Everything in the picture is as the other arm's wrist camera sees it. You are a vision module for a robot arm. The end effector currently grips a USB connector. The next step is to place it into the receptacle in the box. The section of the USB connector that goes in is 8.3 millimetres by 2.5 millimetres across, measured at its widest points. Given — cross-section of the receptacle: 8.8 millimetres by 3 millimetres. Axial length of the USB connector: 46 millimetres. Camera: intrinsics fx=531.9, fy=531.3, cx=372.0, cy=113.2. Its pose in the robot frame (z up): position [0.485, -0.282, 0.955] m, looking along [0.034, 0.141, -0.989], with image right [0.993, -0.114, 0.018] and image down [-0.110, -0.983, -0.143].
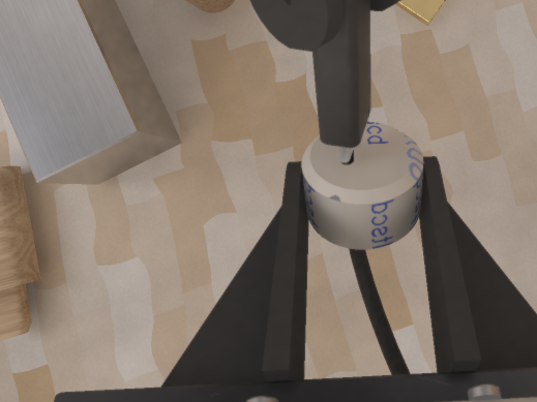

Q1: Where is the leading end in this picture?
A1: (347, 150)

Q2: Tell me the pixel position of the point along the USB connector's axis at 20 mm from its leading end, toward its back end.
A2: (344, 74)

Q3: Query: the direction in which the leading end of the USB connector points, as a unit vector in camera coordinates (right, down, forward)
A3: [0.00, 0.77, 0.64]

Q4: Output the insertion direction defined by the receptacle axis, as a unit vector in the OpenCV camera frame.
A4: [0.01, 0.80, 0.60]

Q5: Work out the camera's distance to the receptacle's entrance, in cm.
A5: 11.7 cm

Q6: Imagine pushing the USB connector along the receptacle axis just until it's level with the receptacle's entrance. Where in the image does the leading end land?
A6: (347, 156)

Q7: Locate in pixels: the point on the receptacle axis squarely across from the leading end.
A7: (346, 144)

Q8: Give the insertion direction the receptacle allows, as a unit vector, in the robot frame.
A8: [-0.06, -0.71, -0.70]

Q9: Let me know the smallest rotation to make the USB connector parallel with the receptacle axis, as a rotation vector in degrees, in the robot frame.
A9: [-3, 0, 0]

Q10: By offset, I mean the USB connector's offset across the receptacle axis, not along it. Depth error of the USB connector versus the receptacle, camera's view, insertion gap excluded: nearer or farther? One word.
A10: nearer

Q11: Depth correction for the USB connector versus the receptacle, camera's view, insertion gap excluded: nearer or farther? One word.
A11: farther

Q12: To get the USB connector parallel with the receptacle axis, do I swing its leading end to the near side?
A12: yes

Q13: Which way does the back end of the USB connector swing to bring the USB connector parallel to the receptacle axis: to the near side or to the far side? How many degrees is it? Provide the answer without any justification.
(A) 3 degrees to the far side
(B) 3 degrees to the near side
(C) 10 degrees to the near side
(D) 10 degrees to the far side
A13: A

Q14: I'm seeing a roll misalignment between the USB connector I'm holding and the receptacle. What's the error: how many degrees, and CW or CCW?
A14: 14° CW

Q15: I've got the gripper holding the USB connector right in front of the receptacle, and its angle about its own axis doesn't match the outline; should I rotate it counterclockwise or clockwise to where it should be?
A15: Rotate it 14° counterclockwise.
